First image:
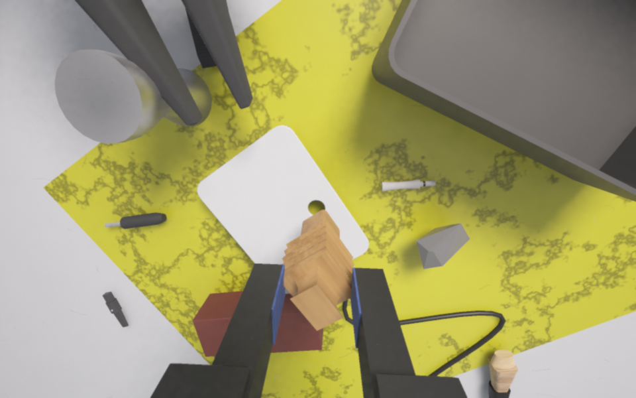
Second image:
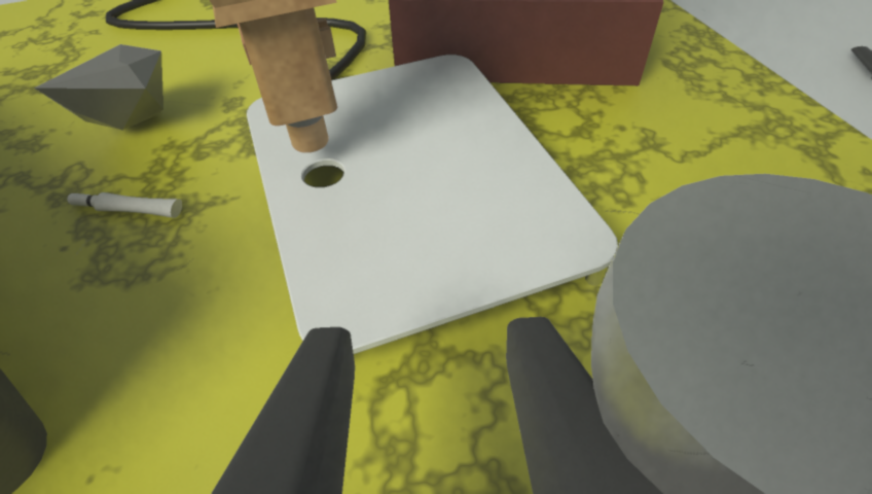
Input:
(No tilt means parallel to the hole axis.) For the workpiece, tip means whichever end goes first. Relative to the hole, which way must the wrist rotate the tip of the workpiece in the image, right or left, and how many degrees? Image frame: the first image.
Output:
Right, 2.0 degrees

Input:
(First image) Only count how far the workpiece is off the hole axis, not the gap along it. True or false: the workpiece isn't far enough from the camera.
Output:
False

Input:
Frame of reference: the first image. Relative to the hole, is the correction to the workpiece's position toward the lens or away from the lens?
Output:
Toward the lens

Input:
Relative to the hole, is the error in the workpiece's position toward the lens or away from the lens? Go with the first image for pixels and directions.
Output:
Away from the lens

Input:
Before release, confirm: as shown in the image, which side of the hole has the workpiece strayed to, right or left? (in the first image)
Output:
Right

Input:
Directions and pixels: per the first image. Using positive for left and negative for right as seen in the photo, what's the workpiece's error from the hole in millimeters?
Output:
-5.0 mm

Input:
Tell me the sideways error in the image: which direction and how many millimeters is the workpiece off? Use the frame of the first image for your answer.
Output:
Right, 5.0 mm
